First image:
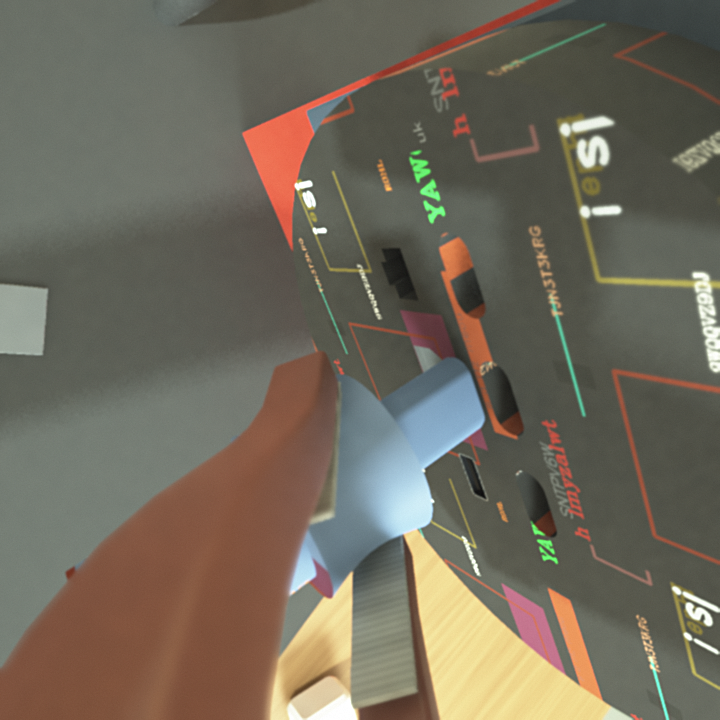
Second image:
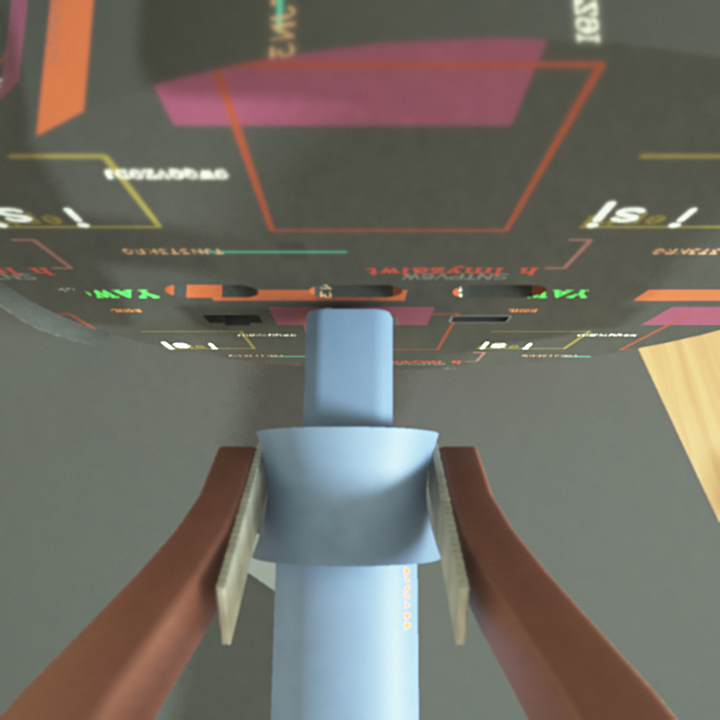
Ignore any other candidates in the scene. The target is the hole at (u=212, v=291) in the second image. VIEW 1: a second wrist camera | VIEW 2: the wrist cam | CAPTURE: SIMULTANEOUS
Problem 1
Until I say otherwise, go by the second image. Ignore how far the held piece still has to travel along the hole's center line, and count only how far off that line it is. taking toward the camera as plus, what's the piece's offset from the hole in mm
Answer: -5 mm
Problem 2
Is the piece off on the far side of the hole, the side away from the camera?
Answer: Yes
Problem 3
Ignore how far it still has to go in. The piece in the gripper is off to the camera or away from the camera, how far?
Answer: Away from the camera, 5 mm.
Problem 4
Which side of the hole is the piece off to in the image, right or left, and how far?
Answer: Right, 27 mm
